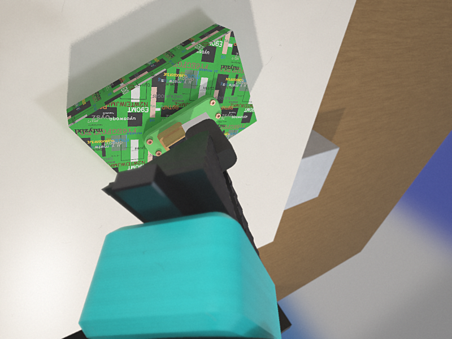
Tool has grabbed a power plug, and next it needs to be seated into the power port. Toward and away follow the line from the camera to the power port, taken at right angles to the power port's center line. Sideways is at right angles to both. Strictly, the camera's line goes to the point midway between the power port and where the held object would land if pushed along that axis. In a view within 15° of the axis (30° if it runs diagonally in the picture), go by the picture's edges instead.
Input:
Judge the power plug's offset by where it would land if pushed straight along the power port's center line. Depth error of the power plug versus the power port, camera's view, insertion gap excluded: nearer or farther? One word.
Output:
nearer

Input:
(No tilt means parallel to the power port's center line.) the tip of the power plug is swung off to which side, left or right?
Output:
right
